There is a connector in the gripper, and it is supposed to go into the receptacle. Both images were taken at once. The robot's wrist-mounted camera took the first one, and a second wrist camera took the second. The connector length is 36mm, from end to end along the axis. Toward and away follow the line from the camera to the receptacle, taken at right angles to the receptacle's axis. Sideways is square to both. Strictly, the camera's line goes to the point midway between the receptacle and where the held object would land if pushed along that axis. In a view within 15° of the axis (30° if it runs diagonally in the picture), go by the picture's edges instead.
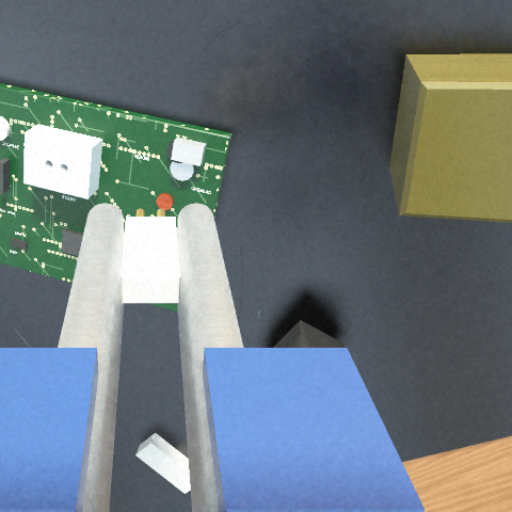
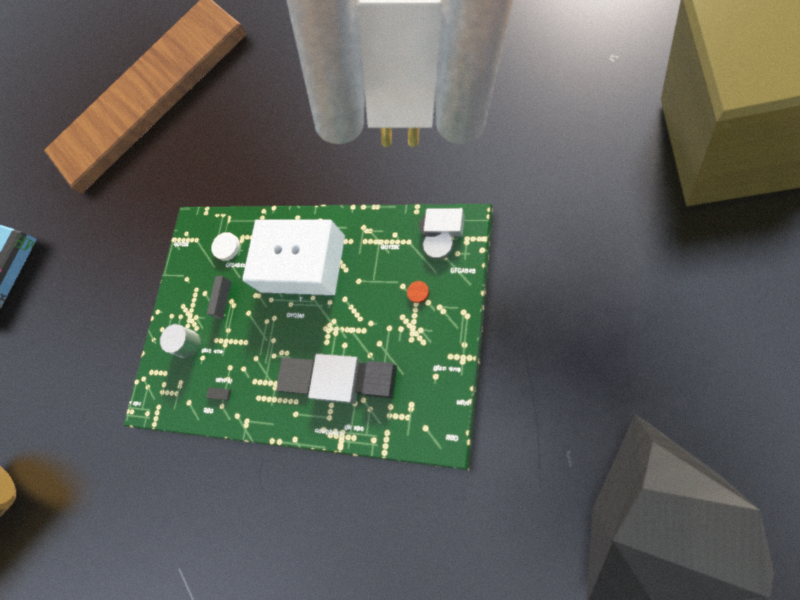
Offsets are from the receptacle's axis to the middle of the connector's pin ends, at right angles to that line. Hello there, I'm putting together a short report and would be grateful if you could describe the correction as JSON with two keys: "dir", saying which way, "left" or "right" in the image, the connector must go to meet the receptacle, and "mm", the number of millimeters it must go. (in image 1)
{"dir": "left", "mm": 39.9}
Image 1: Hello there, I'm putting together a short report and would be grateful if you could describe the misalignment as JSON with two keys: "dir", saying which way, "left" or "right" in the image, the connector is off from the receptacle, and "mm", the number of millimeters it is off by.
{"dir": "right", "mm": 39.9}
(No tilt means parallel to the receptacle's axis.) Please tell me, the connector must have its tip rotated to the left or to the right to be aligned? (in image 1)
To the right.
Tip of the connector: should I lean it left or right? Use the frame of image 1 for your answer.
Right.
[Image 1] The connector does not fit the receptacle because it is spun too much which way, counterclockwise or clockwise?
counterclockwise
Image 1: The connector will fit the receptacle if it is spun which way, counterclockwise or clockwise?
clockwise
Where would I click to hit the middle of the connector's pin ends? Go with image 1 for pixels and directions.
(150, 212)
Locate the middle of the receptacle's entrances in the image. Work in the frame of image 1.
(56, 166)
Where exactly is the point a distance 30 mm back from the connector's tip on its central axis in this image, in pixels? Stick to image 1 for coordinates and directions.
(150, 274)
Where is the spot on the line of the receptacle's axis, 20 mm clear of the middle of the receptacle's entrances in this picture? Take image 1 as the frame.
(26, 190)
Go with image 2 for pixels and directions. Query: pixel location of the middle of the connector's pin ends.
(399, 142)
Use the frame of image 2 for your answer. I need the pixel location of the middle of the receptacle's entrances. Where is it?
(286, 250)
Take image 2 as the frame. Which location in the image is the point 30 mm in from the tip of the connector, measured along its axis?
(399, 21)
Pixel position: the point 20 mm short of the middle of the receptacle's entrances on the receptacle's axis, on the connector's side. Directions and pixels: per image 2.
(246, 215)
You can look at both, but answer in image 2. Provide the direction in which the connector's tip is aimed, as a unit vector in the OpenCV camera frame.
[0.00, 0.32, 0.95]
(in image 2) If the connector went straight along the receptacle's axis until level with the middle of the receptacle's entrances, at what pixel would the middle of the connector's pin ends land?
(437, 217)
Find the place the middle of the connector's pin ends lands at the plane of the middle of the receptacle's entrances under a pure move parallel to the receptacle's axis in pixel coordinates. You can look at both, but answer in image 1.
(181, 167)
